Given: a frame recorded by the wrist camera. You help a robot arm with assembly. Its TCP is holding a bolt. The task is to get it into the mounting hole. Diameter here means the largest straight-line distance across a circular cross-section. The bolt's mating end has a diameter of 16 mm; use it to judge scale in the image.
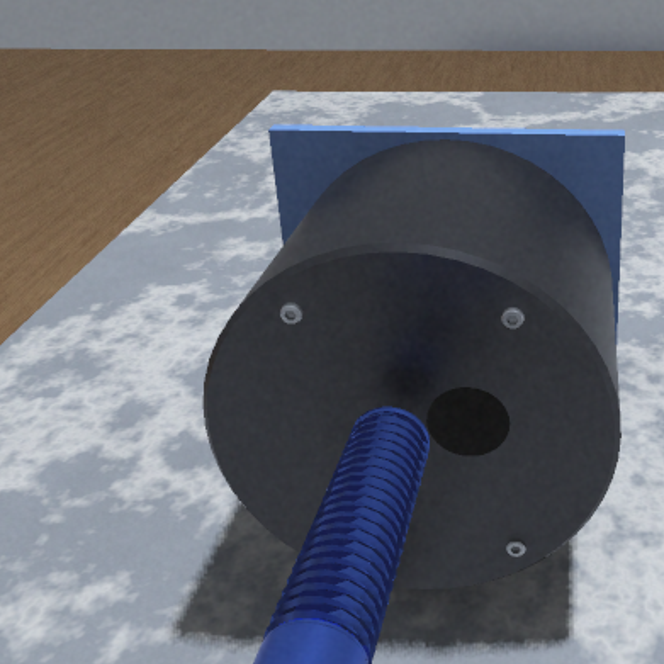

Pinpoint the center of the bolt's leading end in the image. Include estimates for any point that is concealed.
(391, 439)
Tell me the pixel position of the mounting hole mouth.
(468, 422)
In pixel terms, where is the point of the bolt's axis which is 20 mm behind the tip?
(367, 508)
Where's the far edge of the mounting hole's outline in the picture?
(459, 454)
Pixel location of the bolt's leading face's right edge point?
(427, 447)
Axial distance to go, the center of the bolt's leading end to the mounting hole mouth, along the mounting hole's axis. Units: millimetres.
9.3 mm
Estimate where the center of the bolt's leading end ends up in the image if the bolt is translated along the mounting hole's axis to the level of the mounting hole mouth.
(400, 410)
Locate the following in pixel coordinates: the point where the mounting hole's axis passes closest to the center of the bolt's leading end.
(462, 451)
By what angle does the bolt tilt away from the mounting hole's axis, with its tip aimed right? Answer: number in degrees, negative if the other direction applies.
1
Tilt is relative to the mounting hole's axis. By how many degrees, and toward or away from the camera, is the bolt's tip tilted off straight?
2 degrees, away from the camera.
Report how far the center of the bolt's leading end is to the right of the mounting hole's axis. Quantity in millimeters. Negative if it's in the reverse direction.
-14.1
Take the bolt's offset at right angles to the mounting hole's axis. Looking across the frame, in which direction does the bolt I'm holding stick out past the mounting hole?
To the left.
